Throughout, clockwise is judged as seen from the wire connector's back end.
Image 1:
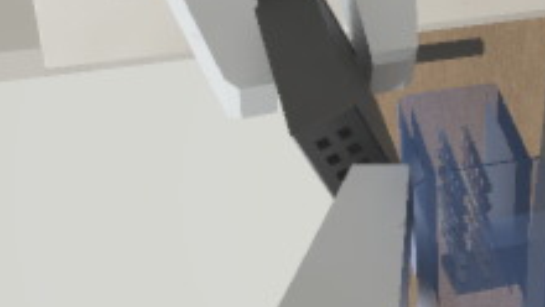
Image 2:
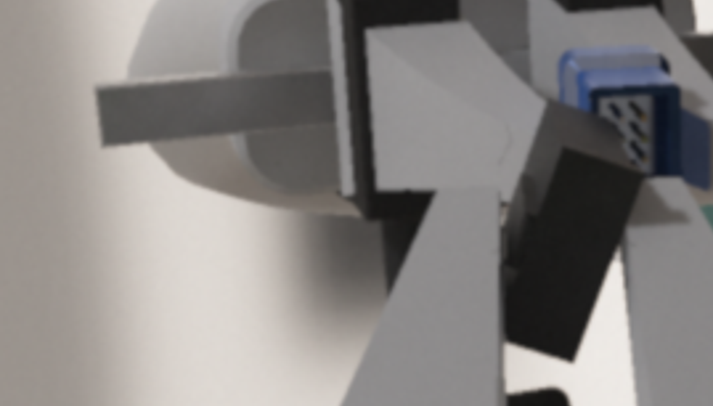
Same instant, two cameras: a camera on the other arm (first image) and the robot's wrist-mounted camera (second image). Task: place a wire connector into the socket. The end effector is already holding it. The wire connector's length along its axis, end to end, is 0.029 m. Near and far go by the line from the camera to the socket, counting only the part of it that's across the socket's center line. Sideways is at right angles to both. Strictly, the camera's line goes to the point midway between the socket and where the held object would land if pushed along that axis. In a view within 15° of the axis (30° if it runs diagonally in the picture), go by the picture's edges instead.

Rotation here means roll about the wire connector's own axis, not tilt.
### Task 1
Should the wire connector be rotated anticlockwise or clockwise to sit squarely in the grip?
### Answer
anticlockwise
